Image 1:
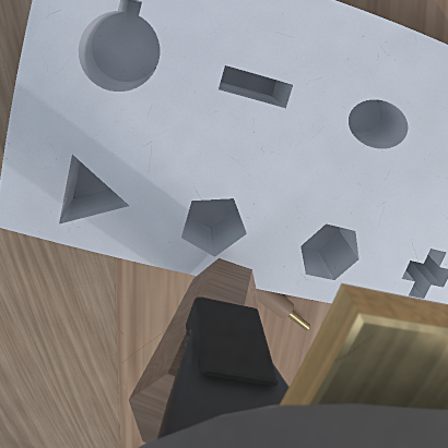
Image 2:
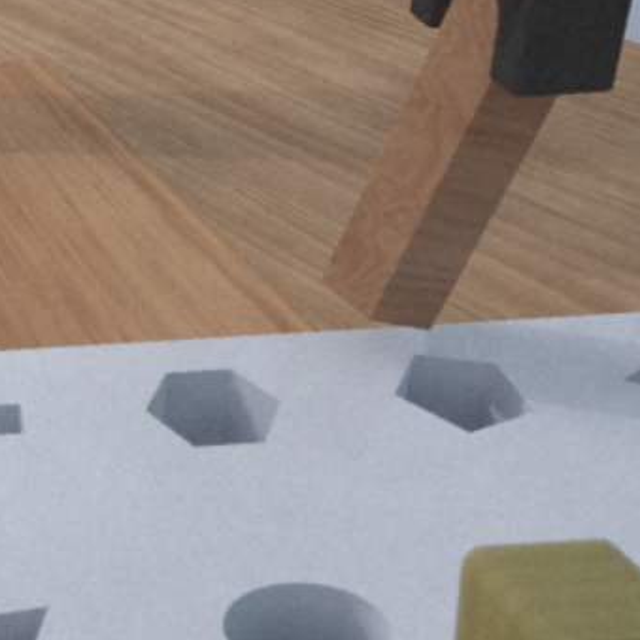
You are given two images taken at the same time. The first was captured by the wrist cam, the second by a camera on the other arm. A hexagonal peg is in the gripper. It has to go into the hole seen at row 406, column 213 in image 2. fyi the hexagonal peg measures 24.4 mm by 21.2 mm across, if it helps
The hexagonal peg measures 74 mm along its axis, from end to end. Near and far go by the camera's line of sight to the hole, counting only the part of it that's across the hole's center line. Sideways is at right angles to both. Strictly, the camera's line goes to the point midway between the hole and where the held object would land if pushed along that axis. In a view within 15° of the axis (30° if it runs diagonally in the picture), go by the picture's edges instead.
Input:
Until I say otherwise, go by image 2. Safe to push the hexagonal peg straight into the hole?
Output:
No. Swing the hexagonal peg's tail end 15° left, pivoting on its leading end. Move the hexagonal peg 26.8 mm left and 30.9 mm closer to the camera. Then push it straight in.
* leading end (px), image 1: [225, 290]
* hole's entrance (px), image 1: [330, 253]
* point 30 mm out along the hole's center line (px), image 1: [355, 295]
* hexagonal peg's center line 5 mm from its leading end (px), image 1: [224, 295]
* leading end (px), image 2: [379, 291]
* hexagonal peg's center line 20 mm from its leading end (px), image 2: [423, 204]
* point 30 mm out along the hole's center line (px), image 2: [225, 263]
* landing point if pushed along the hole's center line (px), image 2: [372, 335]
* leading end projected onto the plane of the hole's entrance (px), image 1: [223, 275]
